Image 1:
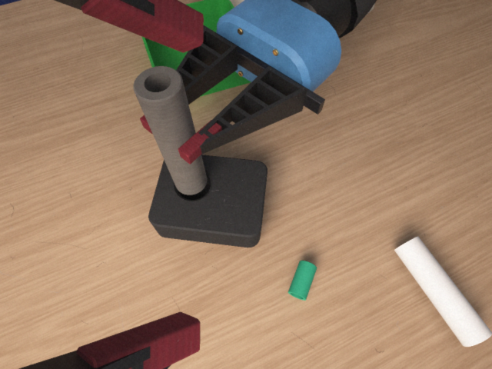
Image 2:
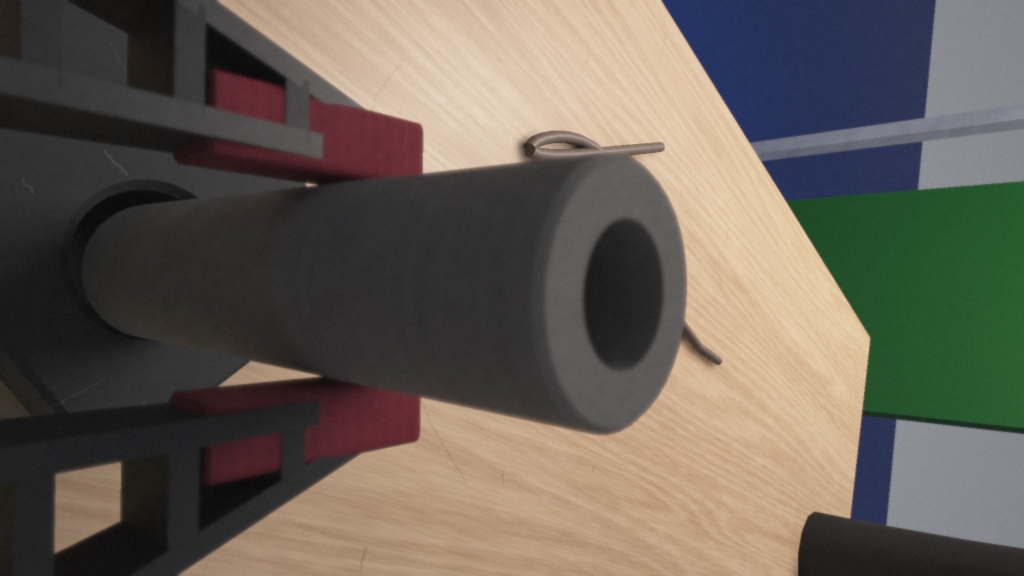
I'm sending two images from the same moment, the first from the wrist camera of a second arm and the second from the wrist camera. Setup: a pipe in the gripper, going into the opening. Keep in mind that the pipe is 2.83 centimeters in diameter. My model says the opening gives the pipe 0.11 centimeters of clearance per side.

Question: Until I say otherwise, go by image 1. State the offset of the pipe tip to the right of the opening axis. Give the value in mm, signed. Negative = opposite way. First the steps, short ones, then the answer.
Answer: Tip at (191, 180), opening at (193, 183)
Gap along the axis ≈ 2.0 mm
Pushed straight in, it lands at (191, 181)
Its miss has a component of 1.4 px to the left
Scale that way ≈ 1.14 px/mm
Offset = 1.4 / 1.14 = 1.2 mm
Final answer: -1.2

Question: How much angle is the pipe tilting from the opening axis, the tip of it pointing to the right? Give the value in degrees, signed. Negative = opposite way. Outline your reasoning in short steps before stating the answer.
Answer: Tip at (191, 180)
50 mm back along its center line: (179, 147)
If it were straight, that would be at (181, 149)
The difference has a component of 1.3 px to the left
At about 1.36 px/mm, that's 1.3 / 1.36 = 1.0 mm
Its back end leans asin(1.0 / 50) = 1° that way, so its tip points to the right
Final answer: 1

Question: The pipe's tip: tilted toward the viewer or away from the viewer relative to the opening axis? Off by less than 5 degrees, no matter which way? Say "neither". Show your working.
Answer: Tip at (191, 180)
50 mm back along its center line: (179, 147)
If it were straight, that would be at (181, 149)
The difference has a component of 1.7 px away from the viewer
At about 1.11 px/mm, that's 1.7 / 1.11 = 1.5 mm
Its back end leans asin(1.5 / 50) = 2° that way, so its tip points toward the viewer
Final answer: neither

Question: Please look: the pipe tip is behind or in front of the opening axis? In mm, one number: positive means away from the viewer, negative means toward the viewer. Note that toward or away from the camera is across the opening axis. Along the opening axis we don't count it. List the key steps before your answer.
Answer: Image 1: tip at (191, 180), opening at (193, 183)
Image 2: tip at (157, 271), opening at (153, 260)
Let g be the gap along the axis, d the offset away from image 1's camera, and s the offset to the right in image 1
s ≈ -1.3 mm
In image 1 it looks 2.8 mm out along the axis: 0.48 g + 0.88 d = 2.8
In image 2 it looks 0.5 mm out along the axis: 0.36 g - 0.56 d - 0.75 s = 0.5
Solving: g = 2.0 mm, d = 2.1 mm
Final answer: 2.1
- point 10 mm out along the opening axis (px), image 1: (191, 177)
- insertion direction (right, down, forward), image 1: [-0.01, 0.46, 0.89]
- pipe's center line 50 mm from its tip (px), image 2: (282, 277)
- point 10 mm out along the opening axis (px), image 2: (173, 258)
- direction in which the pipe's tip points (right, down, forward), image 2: [-0.76, -0.04, 0.65]
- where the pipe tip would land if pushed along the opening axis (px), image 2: (153, 271)
